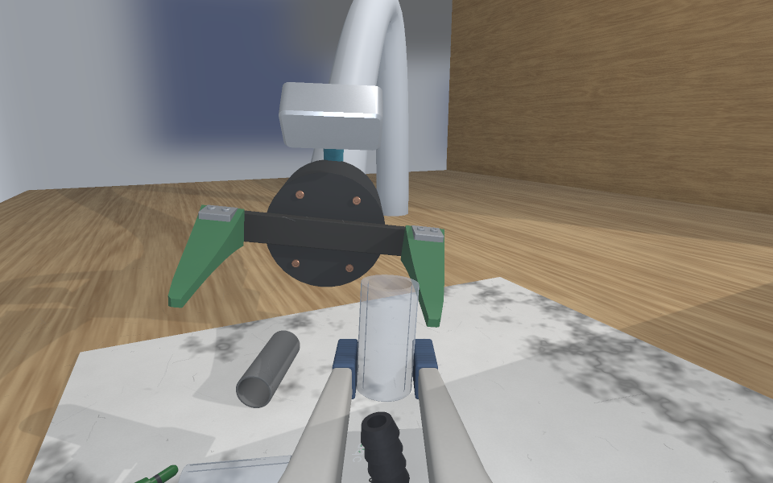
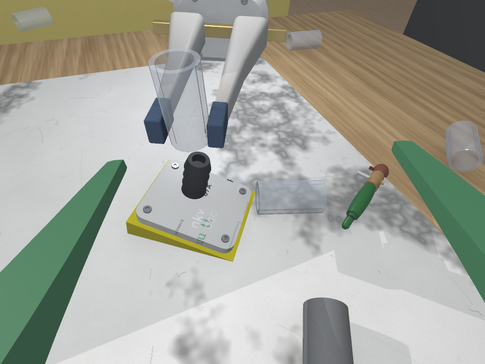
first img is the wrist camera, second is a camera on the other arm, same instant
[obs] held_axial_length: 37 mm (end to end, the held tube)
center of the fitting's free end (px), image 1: [376, 421]
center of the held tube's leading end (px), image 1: [383, 386]
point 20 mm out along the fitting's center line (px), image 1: [364, 370]
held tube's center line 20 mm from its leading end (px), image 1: [387, 331]
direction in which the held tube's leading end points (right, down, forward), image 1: [-0.06, 0.98, 0.20]
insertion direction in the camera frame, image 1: [0.20, 0.96, 0.21]
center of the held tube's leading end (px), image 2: [191, 138]
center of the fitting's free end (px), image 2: [198, 159]
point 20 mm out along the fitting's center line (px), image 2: [204, 128]
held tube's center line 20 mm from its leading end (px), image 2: [183, 101]
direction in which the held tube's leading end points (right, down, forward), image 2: [0.02, 0.65, 0.76]
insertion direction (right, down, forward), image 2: [-0.23, 0.63, 0.75]
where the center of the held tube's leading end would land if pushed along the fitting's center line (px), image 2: [188, 157]
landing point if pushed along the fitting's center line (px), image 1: [391, 418]
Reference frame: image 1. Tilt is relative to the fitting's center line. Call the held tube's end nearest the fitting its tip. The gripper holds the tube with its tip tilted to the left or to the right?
The tip is tilted to the left.
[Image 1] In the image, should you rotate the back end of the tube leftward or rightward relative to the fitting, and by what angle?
Leftward, 15°
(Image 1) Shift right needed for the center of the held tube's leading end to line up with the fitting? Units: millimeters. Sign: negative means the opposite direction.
-5
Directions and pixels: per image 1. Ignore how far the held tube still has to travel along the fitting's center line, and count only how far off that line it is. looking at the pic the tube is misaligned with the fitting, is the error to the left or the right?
to the right
